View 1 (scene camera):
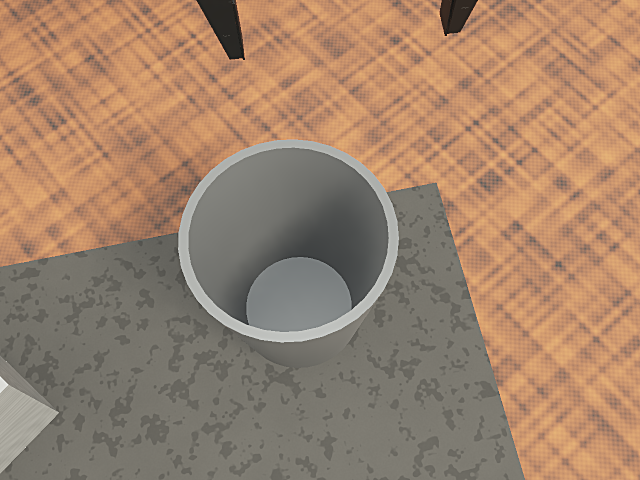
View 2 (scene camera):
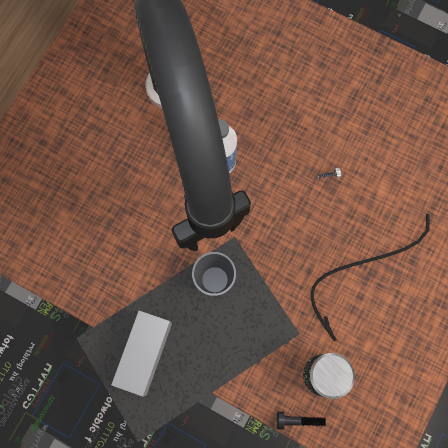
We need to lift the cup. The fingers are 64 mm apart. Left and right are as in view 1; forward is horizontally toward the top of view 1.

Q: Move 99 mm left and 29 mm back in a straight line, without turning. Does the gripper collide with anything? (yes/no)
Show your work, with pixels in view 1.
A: Path of the gripper's tip: [343, 36] to [21, 117]
Height above the table: 127 mm to 127 mm
Nothing is in the way.
Answer: no
